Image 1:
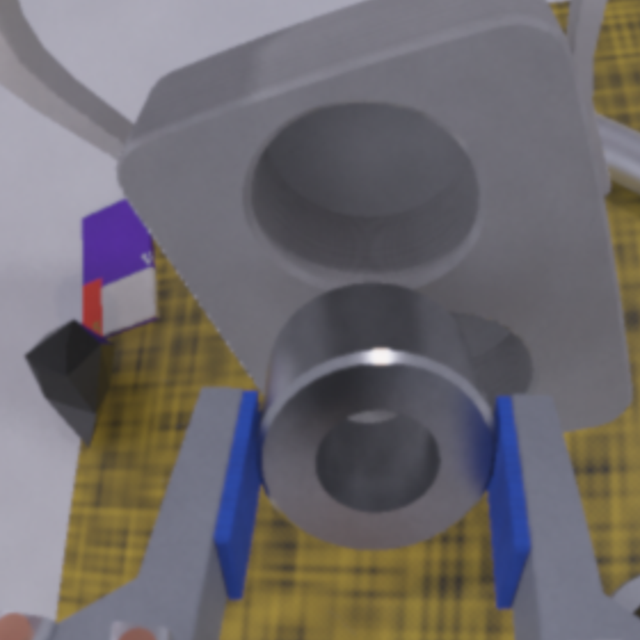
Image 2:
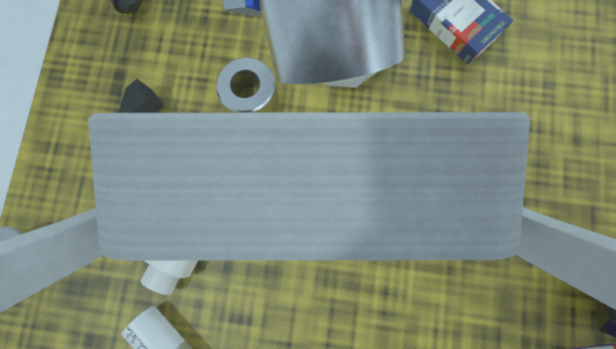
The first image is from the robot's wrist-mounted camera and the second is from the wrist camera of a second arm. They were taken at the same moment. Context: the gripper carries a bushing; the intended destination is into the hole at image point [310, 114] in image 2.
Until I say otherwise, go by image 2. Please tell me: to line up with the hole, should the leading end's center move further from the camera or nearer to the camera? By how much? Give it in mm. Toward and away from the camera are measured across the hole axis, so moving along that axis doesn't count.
19.4 mm further
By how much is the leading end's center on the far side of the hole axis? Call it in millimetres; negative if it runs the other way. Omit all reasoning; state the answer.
-19.4
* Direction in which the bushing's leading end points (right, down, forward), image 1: [0.06, -0.48, 0.88]
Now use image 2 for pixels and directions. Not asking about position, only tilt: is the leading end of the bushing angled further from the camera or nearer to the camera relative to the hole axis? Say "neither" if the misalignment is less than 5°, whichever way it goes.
Further
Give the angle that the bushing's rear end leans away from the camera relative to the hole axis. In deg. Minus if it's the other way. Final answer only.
-18.4
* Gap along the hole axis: 12.9 mm
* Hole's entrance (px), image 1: (442, 382)
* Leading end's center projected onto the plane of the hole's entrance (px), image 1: (371, 322)
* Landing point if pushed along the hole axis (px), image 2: (338, 114)
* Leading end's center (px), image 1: (370, 378)
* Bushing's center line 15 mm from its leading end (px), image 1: (374, 427)
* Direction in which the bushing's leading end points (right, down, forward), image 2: [0.18, 0.88, 0.44]
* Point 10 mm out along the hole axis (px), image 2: (310, 82)
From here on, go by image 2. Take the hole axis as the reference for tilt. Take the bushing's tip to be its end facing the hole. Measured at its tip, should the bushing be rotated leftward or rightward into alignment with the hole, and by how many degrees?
Leftward, 9.6°
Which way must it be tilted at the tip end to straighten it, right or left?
left
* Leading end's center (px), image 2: (338, 64)
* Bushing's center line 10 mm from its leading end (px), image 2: (333, 24)
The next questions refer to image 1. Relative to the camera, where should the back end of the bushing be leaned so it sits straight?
Away from the camera
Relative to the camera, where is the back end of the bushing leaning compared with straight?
Toward the camera
